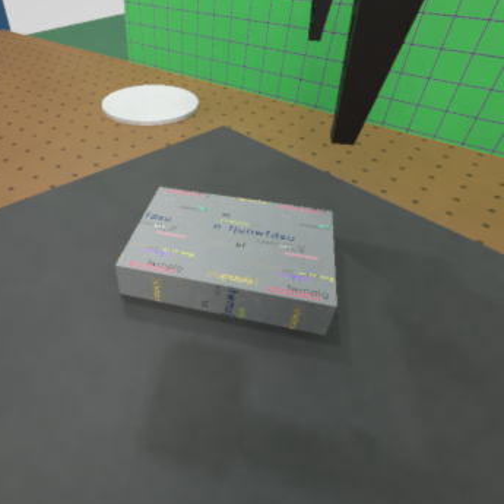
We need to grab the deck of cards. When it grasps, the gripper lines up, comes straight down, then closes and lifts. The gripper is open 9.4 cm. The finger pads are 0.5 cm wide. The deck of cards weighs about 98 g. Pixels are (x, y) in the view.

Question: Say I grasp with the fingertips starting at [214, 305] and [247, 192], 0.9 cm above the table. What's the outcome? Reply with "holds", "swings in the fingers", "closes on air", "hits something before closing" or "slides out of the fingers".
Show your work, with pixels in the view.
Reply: Way in: clear.
The fingers overlap it by 1.0 cm from their tips.
Width at the pads: 6.7 cm
Once gripped, the pads press on it head-on.
Weight: about 98 g
Center of mass: [230, 250], 0.1 cm horizontally from the middle of where it's gripped
The pads can hold that.
Answer: holds
